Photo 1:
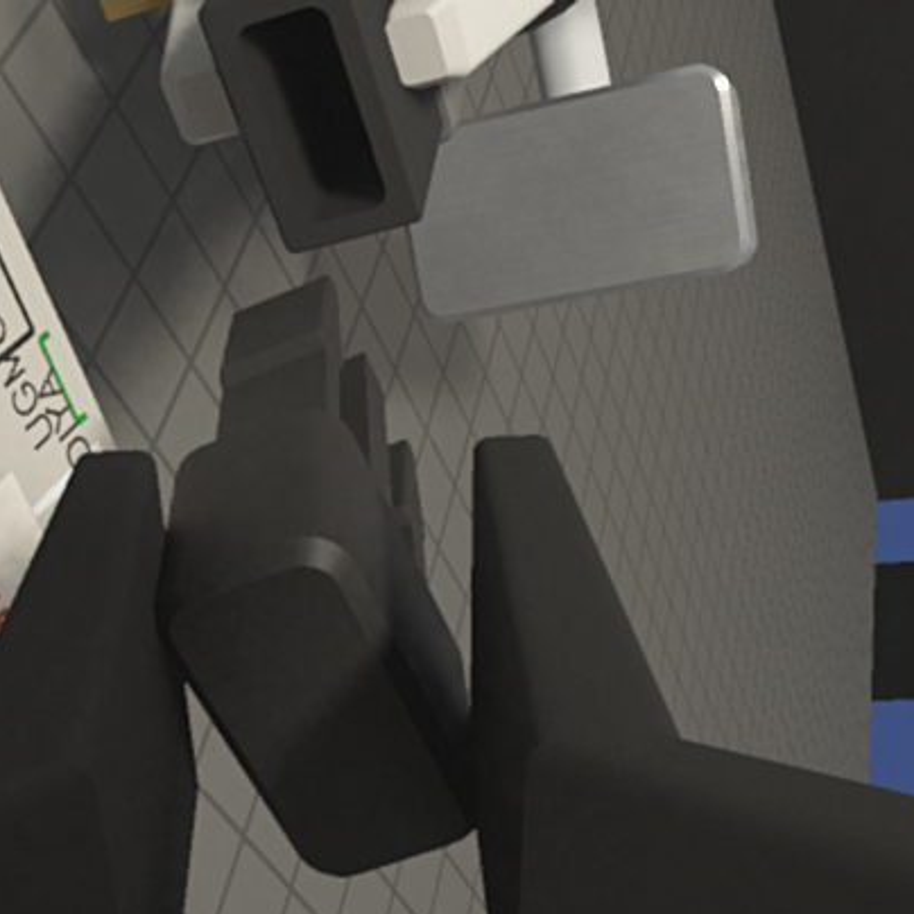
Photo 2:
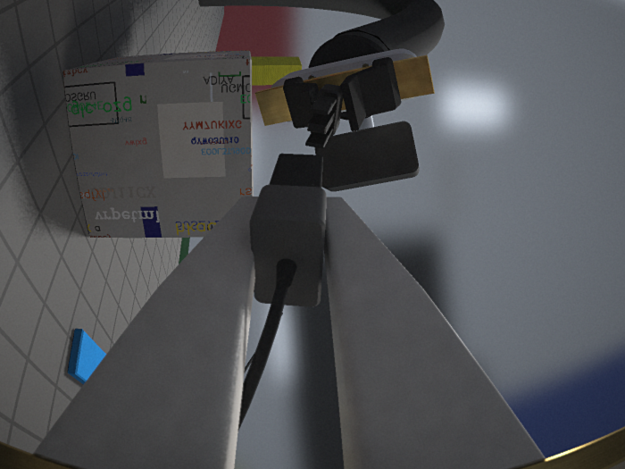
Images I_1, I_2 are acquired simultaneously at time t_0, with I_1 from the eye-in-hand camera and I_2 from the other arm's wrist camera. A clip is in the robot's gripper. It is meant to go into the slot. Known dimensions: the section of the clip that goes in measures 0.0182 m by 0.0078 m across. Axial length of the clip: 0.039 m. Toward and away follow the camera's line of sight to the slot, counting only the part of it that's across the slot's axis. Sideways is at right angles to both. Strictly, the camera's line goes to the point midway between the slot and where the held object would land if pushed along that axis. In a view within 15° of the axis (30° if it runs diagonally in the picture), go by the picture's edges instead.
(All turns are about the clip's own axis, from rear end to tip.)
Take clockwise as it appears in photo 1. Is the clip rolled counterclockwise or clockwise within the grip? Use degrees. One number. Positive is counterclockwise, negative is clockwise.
+21

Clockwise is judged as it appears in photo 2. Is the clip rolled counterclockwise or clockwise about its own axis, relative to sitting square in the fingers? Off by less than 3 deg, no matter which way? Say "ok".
Clockwise
